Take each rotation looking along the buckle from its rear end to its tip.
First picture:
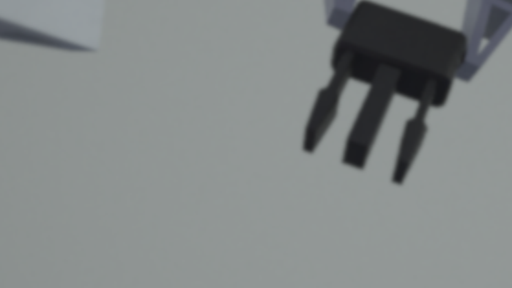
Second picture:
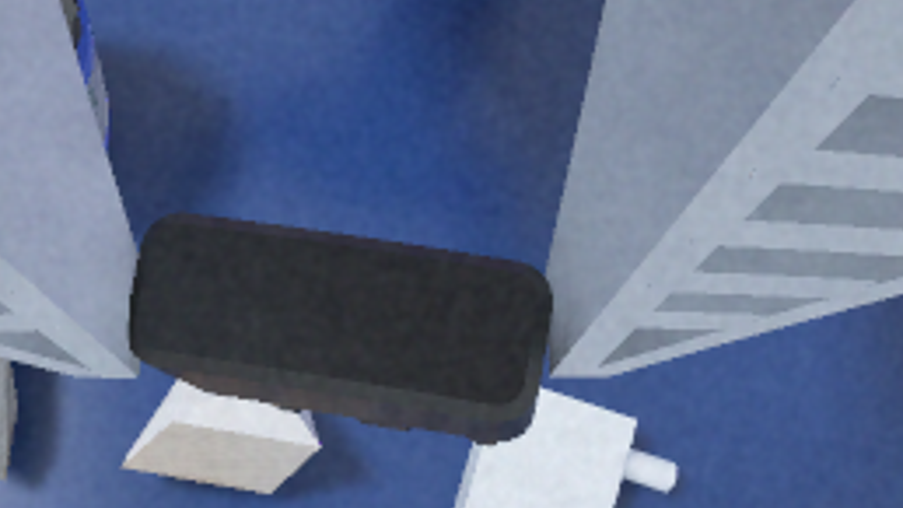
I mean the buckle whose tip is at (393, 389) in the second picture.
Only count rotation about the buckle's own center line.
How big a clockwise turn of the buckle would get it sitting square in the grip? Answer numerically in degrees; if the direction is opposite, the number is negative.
-10.2

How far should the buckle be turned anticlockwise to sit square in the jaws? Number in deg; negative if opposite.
10.2
